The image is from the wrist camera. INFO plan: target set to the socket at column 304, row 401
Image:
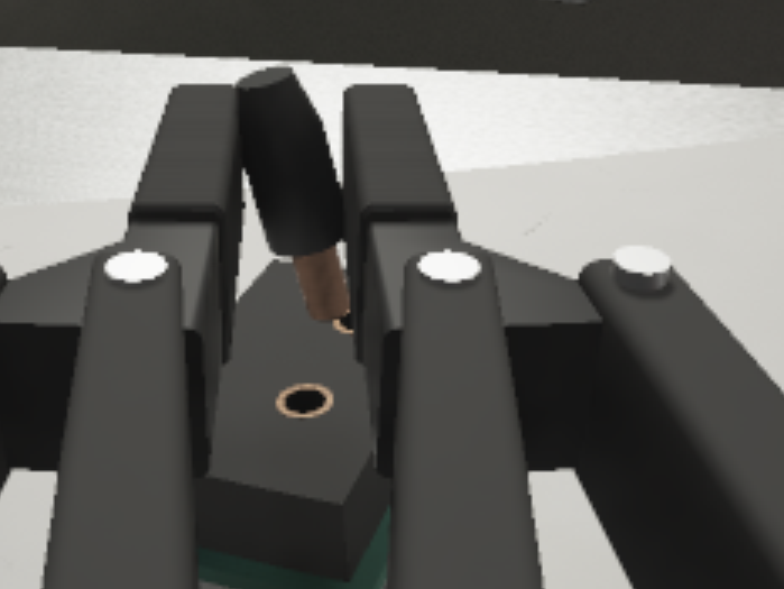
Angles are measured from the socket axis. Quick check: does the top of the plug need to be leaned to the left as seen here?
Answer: No.

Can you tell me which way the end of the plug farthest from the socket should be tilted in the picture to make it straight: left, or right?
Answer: Right

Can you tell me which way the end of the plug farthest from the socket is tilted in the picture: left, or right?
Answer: Left

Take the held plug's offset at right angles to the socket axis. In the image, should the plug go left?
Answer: Yes

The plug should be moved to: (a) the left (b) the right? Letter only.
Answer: a

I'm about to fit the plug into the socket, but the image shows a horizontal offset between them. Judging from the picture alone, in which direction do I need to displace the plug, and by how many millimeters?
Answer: Left, 5 mm.

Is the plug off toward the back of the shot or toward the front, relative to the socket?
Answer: Toward the front
